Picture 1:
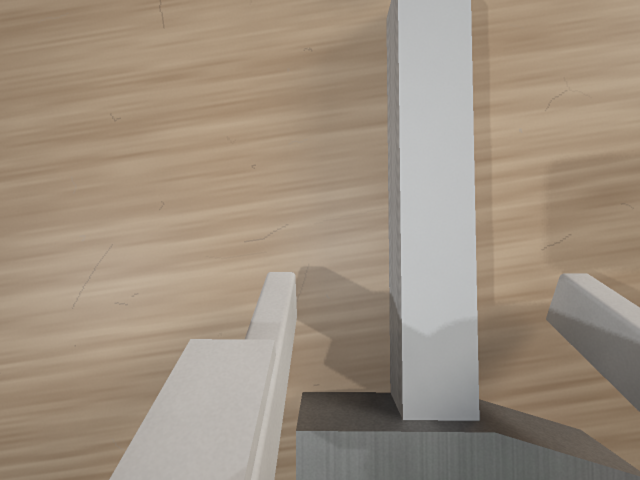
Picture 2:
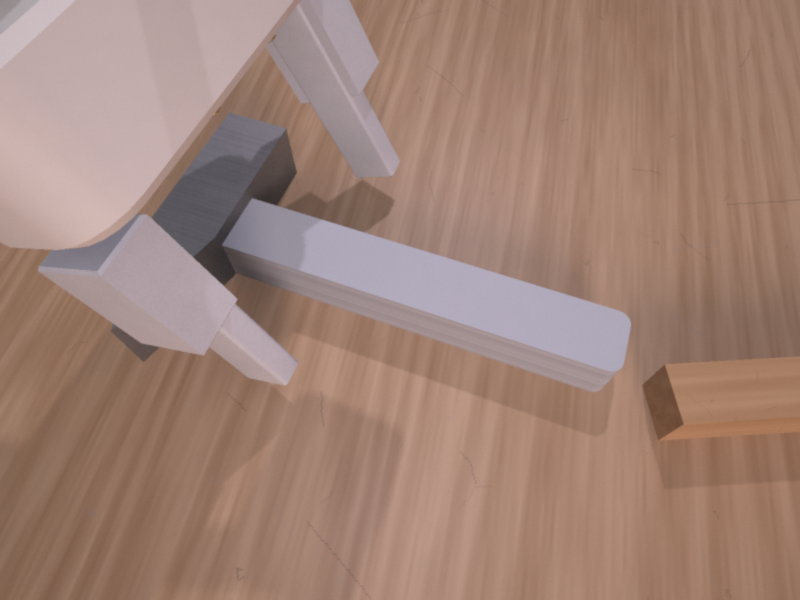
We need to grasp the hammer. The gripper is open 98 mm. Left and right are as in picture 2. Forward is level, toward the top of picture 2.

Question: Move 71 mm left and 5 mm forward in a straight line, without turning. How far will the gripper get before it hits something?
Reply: About 22 mm
